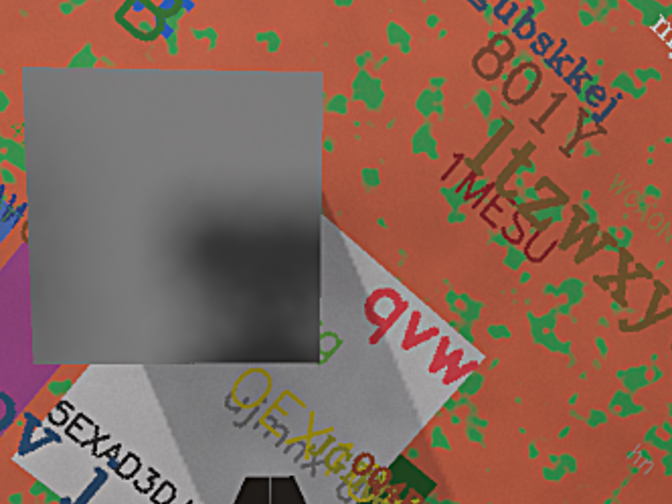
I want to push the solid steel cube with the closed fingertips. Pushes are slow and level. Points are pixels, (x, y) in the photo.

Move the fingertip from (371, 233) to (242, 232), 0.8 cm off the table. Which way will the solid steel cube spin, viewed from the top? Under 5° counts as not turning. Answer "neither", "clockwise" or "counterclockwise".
neither
